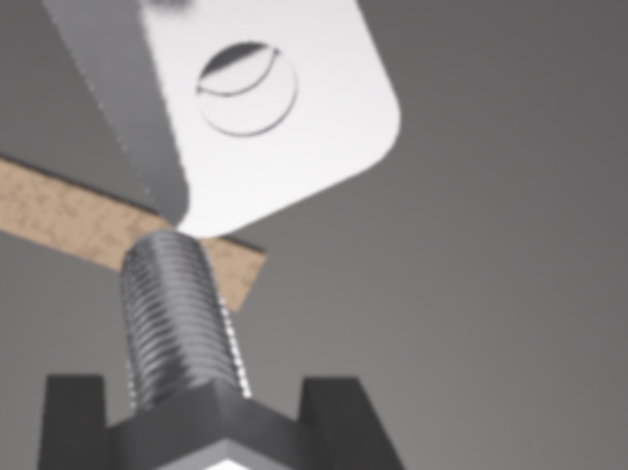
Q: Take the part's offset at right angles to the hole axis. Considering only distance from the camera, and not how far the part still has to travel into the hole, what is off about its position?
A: It is too far from the camera
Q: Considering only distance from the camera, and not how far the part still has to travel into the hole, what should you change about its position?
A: Move it closer to the camera
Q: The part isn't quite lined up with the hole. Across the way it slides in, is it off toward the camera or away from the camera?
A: away
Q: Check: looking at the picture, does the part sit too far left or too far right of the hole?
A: Too far left
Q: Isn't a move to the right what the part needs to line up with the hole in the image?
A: Yes
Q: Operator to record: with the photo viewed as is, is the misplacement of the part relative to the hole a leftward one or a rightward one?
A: Leftward
